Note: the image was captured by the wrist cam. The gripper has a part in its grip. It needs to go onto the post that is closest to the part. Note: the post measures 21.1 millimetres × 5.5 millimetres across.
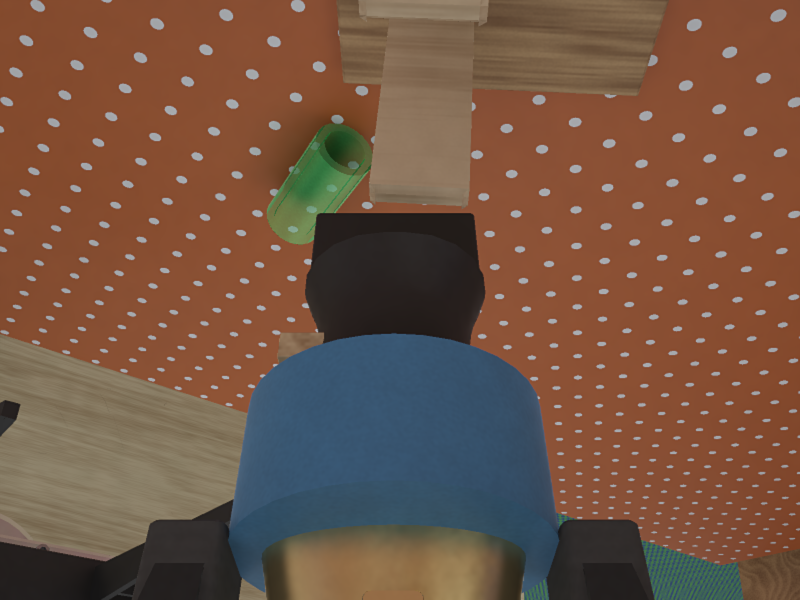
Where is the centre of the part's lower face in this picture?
(395,241)
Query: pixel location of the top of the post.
(418,199)
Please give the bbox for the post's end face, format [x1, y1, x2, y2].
[369, 189, 468, 209]
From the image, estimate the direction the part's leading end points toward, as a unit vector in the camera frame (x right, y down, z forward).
[0.00, -0.73, 0.68]
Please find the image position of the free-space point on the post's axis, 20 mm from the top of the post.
(412,276)
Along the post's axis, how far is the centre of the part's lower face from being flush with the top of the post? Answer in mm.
11 mm
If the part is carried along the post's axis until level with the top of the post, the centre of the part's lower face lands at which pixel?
(399,199)
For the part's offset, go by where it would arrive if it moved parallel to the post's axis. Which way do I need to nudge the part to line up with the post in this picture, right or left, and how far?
Right, 4 mm
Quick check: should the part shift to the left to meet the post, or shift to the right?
It should shift to the right.
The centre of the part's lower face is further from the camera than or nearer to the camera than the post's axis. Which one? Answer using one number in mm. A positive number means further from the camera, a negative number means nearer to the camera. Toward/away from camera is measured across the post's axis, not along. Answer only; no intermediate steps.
0
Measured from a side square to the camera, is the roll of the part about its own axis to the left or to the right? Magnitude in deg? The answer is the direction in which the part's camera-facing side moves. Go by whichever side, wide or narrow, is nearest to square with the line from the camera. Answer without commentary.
0 deg
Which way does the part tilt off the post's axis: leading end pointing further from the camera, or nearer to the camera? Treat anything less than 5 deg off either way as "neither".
Further
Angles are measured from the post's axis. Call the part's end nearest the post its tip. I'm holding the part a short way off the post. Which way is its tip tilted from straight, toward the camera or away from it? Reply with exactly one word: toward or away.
away
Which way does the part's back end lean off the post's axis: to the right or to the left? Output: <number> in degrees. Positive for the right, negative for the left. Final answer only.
4
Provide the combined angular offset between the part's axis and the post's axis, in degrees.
11 deg
